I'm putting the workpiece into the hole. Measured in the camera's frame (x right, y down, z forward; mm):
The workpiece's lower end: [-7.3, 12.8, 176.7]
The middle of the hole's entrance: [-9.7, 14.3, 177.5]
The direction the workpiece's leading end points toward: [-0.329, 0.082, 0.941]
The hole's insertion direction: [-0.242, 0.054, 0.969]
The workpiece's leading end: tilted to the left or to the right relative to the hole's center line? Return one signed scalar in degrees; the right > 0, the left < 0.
-5
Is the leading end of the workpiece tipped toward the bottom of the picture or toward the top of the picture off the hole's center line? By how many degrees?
down, 2°
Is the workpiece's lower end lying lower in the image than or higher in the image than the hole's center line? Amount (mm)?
higher, 1.4 mm
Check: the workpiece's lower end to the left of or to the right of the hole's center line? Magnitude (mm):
right, 2.1 mm
